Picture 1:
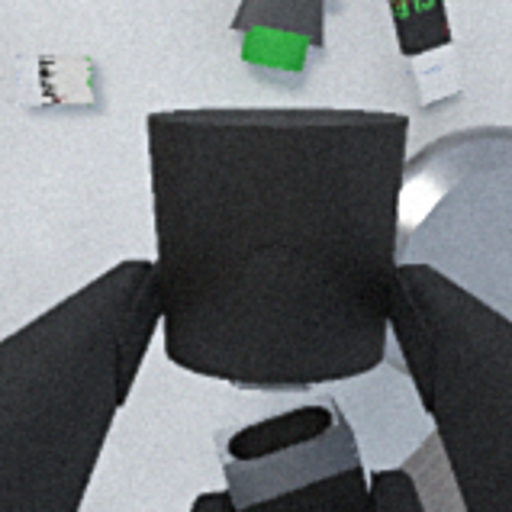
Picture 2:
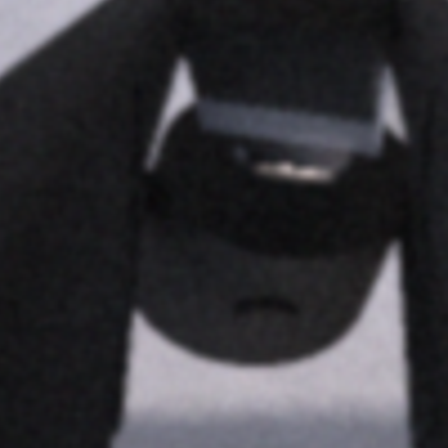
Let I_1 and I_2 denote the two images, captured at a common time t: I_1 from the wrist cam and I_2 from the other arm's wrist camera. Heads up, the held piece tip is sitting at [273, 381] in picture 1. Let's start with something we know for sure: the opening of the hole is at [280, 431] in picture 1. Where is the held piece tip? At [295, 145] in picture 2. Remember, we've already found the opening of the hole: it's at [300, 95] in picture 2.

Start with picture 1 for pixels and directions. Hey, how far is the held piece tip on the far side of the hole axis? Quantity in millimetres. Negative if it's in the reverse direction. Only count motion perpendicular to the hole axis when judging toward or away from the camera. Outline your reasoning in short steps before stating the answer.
Picture 1: leading end at [273, 381], hole at [280, 431]
Picture 2: leading end at [295, 145], hole at [300, 95]
Let g be the gap along the axis, d the offset away from picture 1's camera, and s the offset to the right in picture 1
s ≈ 1.4 mm
In picture 1 it looks 8.3 mm out along the axis: 0.85 g + 0.53 d = 8.3
In picture 2 it looks 6.7 mm out along the axis: 0.56 g - 0.8 d - 0.22 s = 6.7
Solving: g = 10.6 mm, d = -1.3 mm
Final answer: -1.3
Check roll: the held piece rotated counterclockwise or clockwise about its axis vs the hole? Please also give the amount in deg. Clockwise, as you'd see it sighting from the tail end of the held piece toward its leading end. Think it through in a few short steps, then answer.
Across its leading end, its midline runs from [229, 380] to [318, 382]
Matched to the hole, that would run from [229, 384] to [316, 377]
So it's rolled about 13° clockwise
Final answer: 13° clockwise
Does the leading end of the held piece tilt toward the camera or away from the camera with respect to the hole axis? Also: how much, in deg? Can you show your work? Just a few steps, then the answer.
If it were straight, the held piece would be seen about 62° from end-on
It's seen about 64° from end-on
Its tail end leans 64 - 62 = 2° away from the camera, so its leading end points toward the camera
Final answer: 2° toward
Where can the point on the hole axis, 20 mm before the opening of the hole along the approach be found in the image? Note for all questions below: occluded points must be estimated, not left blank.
[251, 333]
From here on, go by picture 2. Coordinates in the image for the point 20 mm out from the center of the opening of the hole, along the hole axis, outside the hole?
[312, 173]
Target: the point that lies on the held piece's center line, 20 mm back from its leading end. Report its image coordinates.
[272, 206]
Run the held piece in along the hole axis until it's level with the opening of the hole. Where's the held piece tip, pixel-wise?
[288, 102]
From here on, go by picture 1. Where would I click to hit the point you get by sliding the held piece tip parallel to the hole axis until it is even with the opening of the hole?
[289, 433]
